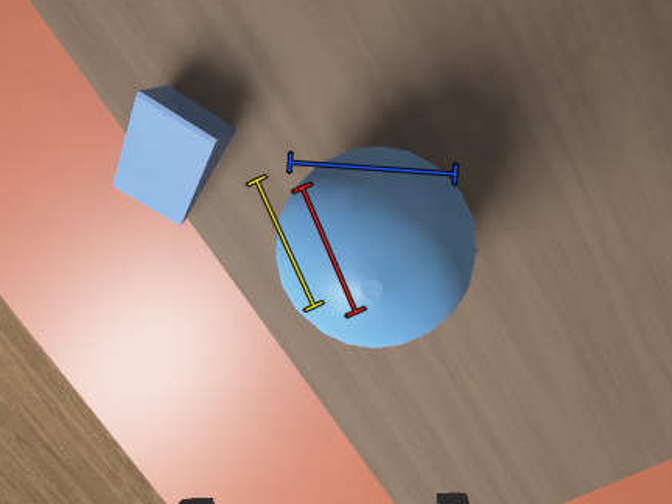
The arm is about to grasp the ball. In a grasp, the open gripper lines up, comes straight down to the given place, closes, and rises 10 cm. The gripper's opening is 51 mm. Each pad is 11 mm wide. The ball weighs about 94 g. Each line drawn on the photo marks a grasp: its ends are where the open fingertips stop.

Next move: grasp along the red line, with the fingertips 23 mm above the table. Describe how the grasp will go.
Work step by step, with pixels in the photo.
Open fingertips: (302, 187) and (355, 312)
Way in: a finger hits the ball at (360, 344).
Answer: A finger hits the ball on the way in.
